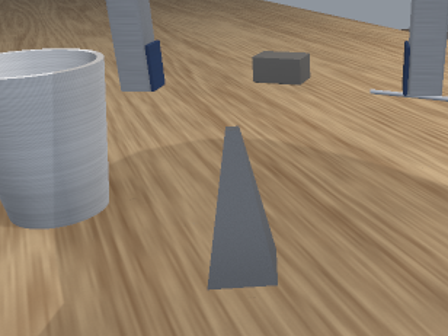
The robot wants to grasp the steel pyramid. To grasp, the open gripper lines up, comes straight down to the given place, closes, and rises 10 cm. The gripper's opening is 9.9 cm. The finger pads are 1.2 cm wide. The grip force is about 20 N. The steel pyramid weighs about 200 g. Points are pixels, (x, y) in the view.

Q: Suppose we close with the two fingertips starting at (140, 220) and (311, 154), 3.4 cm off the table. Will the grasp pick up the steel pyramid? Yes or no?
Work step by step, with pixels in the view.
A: Way in: clear.
The fingers overlap it by 0.9 cm from their tips.
They only catch its edge, so the first finger pushes it aside.
Answer: No
